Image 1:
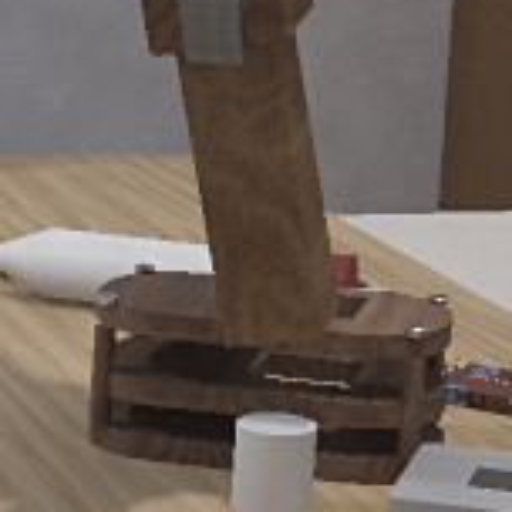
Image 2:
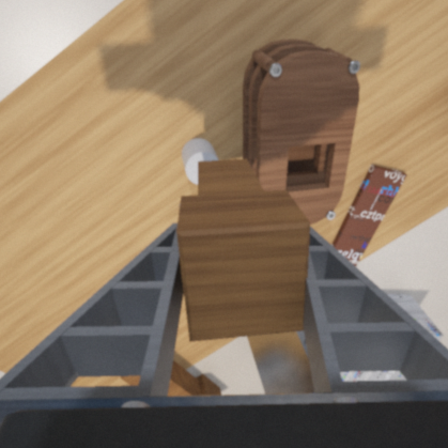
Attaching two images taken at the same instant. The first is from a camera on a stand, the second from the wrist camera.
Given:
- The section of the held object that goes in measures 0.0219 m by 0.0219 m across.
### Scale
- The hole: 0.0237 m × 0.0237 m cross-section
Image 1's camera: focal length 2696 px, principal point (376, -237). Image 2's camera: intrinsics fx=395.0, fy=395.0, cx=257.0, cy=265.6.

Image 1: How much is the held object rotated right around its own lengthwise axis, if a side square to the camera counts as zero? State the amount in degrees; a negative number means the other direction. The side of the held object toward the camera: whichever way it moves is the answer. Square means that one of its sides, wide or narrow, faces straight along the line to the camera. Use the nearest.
-14.2
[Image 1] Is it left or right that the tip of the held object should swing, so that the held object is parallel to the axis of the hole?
Left
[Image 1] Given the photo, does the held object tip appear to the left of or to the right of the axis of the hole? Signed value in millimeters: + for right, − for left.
-6.3
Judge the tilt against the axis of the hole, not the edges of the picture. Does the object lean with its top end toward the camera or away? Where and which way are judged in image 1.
toward
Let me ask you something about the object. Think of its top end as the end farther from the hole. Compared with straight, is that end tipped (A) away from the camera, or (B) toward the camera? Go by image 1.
B
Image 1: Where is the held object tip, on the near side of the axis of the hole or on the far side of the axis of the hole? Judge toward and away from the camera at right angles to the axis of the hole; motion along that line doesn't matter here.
Near side
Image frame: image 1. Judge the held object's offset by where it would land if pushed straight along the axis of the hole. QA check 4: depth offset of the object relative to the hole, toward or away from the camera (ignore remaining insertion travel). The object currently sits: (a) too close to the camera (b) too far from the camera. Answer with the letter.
a
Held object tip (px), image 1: (283, 325)
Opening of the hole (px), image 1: (312, 303)
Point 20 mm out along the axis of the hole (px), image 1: (318, 220)
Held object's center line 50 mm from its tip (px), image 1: (247, 108)
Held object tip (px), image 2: (223, 184)
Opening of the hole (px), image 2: (309, 168)
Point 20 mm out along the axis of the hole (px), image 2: (325, 186)
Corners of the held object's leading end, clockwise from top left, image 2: (197, 161), (246, 158), (248, 205), (201, 208)
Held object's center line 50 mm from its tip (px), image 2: (232, 221)
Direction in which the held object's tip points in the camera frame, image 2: [-0.13, -0.44, 0.89]
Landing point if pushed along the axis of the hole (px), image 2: (222, 179)
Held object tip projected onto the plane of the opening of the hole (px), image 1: (282, 345)
